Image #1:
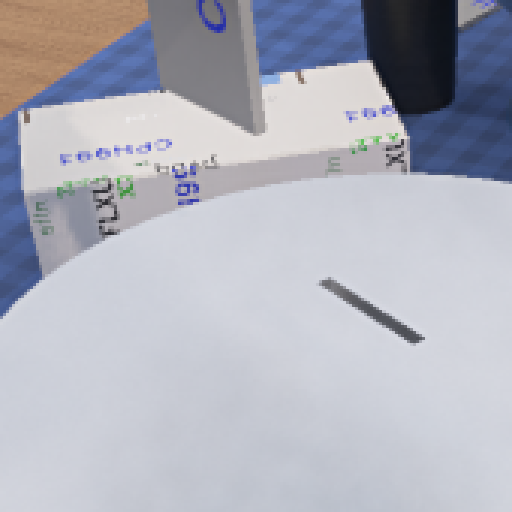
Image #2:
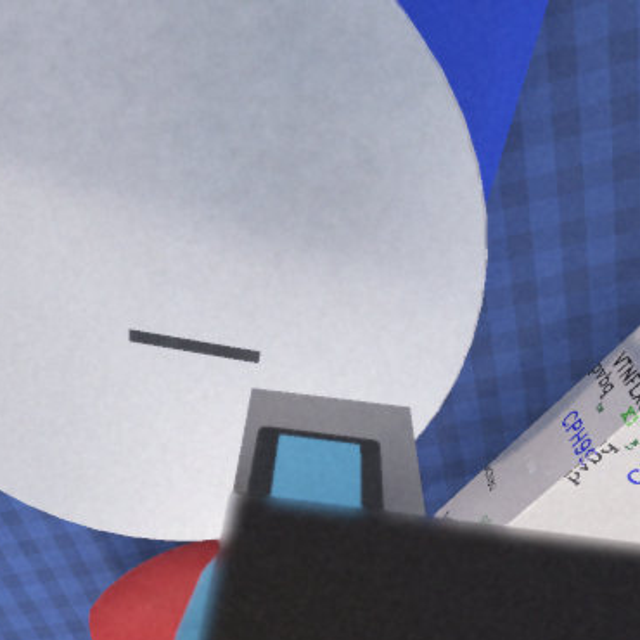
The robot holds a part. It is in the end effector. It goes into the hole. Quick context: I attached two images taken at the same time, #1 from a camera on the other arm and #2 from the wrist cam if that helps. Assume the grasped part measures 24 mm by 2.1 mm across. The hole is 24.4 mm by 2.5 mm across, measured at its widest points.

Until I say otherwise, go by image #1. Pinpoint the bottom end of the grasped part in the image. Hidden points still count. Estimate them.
[212, 109]
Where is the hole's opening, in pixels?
[370, 310]
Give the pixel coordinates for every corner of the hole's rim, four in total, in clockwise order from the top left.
[317, 283], [330, 277], [426, 339], [413, 345]
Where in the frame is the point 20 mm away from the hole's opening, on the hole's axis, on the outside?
[361, 193]
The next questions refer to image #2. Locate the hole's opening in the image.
[194, 346]
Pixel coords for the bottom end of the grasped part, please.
[330, 402]
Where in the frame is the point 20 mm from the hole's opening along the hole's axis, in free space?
[176, 400]
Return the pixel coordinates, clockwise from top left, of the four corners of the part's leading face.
[251, 387], [410, 406], [407, 418], [250, 399]
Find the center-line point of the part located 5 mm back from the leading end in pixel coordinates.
[329, 420]
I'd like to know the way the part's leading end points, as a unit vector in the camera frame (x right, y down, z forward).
[0.05, -0.58, 0.82]
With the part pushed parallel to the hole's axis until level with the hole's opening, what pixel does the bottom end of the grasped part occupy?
[331, 324]
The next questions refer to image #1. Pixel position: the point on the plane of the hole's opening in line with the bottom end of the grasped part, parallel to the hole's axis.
[235, 272]
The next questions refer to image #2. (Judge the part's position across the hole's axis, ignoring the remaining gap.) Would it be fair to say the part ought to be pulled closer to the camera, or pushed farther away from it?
pushed
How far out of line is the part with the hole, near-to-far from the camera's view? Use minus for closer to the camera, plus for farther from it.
-9.7 mm
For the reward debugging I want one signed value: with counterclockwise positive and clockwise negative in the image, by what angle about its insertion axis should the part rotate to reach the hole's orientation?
-3°
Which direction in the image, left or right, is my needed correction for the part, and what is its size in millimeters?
Left, 23.9 mm
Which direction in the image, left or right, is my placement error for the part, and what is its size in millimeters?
Right, 23.9 mm
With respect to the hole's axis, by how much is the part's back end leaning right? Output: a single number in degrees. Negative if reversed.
0
